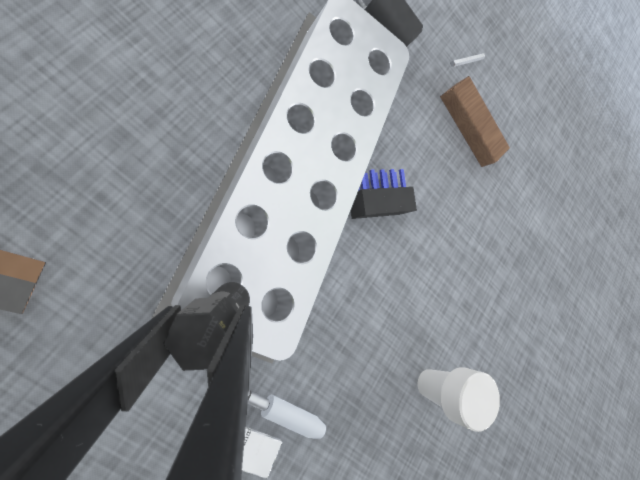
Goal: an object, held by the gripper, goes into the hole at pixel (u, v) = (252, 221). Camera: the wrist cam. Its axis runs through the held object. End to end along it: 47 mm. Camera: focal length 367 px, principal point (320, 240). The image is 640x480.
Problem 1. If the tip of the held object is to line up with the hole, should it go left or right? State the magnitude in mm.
10 mm right
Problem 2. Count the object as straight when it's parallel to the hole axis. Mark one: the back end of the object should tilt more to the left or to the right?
right
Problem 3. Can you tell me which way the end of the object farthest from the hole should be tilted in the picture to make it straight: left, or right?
Right
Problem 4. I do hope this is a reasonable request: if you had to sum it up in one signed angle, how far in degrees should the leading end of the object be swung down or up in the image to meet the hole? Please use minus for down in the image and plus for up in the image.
-13.3°
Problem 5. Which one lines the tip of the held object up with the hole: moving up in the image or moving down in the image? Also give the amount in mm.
35 mm up
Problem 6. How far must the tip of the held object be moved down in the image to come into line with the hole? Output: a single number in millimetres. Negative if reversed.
-35
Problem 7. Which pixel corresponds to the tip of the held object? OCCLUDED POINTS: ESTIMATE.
(233, 298)
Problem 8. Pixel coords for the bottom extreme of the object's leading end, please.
(233, 311)
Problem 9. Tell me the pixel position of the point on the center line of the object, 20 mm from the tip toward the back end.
(220, 313)
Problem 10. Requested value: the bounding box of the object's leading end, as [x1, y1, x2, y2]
[219, 284, 246, 311]
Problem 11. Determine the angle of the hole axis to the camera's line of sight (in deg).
17.7
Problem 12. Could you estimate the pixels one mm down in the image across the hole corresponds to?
2.1
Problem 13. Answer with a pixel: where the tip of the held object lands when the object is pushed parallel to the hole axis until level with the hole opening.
(228, 297)
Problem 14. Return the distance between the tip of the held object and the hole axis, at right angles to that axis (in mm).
37
